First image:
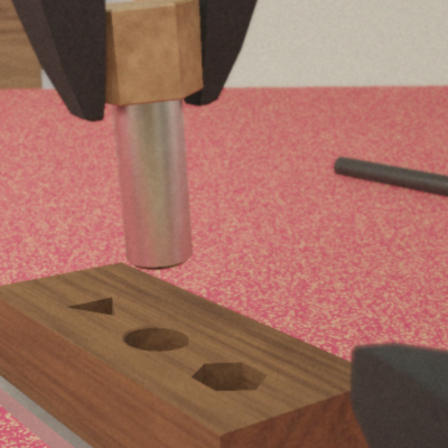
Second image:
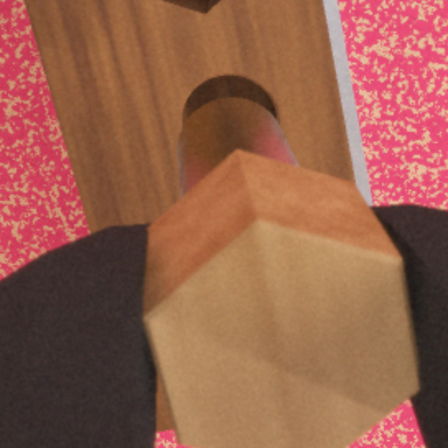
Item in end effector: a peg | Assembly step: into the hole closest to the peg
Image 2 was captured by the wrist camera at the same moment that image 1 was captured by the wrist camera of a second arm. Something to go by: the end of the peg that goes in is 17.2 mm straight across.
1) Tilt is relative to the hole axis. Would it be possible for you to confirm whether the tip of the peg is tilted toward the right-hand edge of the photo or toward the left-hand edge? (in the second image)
It is tilted toward the left-hand edge.
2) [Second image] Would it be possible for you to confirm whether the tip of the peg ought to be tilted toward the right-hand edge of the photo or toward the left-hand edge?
It ought to be tilted toward the right-hand edge.
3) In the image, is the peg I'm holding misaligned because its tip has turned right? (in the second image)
No
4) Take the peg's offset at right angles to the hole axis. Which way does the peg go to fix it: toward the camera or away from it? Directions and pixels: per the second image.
Away from the camera, 3.0 mm.
